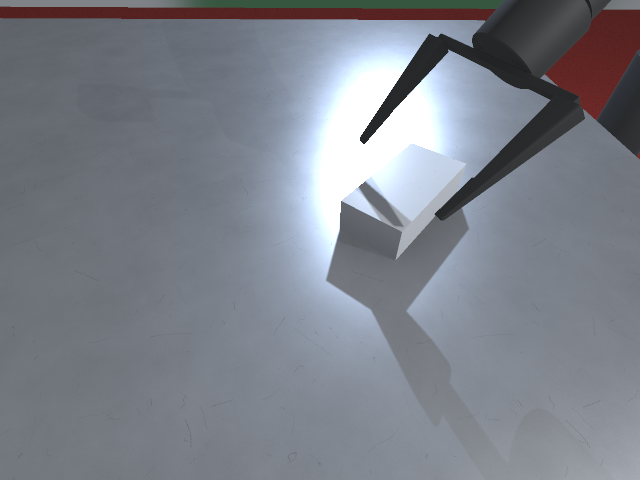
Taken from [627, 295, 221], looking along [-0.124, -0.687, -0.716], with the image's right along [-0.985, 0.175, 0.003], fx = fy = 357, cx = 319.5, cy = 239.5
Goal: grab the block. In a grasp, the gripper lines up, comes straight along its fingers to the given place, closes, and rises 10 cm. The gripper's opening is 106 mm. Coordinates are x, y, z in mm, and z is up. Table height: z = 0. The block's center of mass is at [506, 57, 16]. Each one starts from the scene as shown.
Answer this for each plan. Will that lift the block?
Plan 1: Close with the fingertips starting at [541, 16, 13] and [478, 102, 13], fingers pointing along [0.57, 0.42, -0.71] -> Yes
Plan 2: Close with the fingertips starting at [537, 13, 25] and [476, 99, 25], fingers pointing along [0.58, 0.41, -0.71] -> Yes
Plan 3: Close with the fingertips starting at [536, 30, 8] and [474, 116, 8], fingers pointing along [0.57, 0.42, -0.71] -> Yes
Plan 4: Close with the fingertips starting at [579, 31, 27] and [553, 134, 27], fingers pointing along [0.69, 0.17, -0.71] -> No
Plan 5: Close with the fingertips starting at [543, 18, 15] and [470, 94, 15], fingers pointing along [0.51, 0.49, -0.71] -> Yes
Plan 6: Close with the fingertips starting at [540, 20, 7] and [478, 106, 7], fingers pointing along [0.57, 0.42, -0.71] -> Yes
